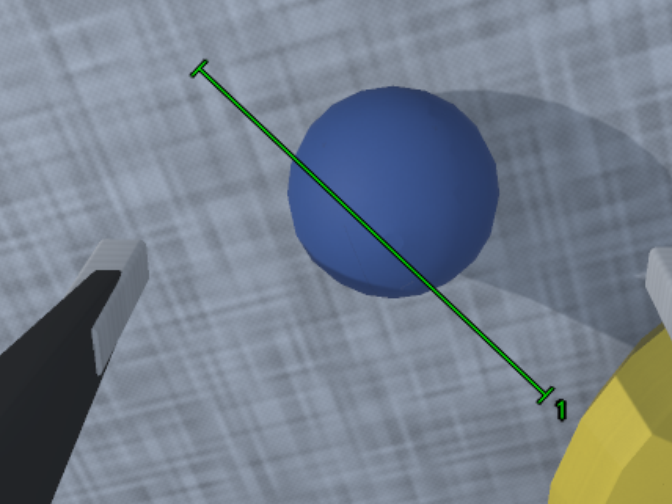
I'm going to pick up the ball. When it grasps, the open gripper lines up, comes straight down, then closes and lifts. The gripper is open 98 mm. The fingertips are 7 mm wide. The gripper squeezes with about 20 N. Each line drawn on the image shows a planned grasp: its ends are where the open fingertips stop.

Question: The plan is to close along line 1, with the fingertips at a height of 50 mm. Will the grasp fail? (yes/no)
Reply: yes
